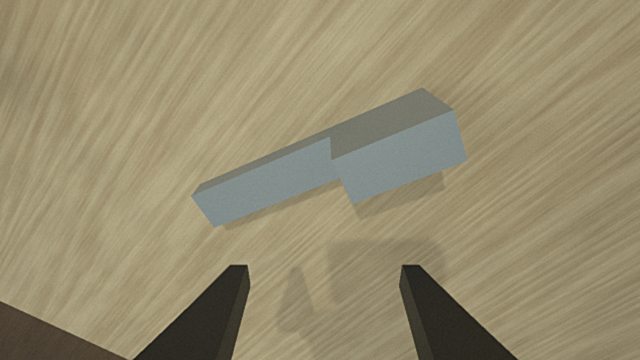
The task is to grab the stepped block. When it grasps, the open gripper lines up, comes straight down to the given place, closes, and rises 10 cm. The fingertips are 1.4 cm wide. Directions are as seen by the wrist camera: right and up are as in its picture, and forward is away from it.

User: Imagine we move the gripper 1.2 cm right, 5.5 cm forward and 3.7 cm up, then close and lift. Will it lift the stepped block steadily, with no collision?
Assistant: No
